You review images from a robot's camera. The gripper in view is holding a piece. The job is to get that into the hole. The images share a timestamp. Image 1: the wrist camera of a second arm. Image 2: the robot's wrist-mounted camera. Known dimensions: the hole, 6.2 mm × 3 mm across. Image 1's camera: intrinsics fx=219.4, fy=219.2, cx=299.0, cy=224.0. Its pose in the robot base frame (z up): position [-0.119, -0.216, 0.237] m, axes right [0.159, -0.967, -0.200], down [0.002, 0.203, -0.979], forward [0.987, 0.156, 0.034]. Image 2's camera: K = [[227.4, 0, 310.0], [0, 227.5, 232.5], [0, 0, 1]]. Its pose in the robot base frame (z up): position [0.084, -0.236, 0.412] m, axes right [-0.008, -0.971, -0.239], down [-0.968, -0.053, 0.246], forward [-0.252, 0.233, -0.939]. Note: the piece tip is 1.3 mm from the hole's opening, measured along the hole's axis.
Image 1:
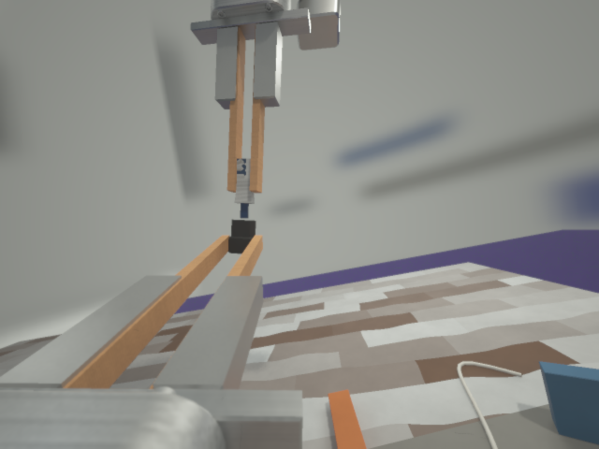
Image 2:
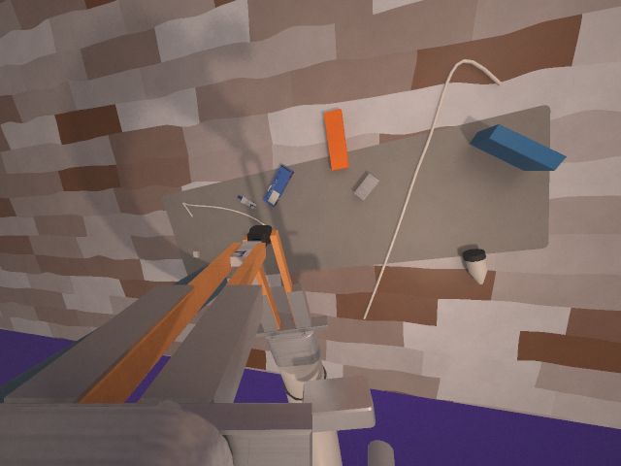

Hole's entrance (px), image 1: [244, 220]
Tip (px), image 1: [244, 218]
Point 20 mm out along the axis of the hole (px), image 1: [245, 192]
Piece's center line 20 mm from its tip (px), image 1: [245, 190]
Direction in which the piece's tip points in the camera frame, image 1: [-0.04, 1.00, 0.01]
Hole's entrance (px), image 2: [256, 240]
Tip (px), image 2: [256, 241]
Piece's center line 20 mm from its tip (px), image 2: [249, 249]
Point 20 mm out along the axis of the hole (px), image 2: [250, 248]
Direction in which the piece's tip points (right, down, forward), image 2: [0.00, -0.26, 0.97]
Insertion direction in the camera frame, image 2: [-0.01, -0.25, 0.97]
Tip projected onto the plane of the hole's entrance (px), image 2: [256, 240]
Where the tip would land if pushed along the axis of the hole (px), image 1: [244, 220]
